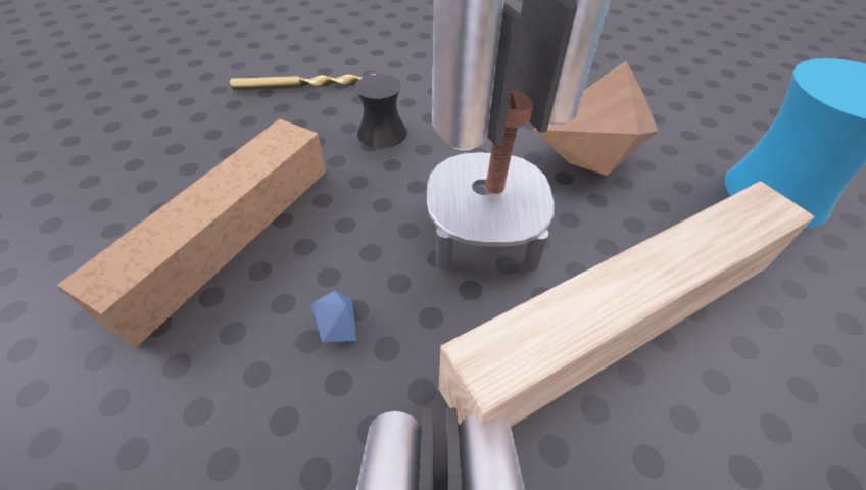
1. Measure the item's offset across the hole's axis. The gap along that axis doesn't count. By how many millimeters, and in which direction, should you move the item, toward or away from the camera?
2.1 mm away from the camera
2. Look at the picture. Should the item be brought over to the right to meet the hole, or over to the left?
left
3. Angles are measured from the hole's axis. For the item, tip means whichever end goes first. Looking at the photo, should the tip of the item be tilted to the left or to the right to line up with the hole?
To the right.
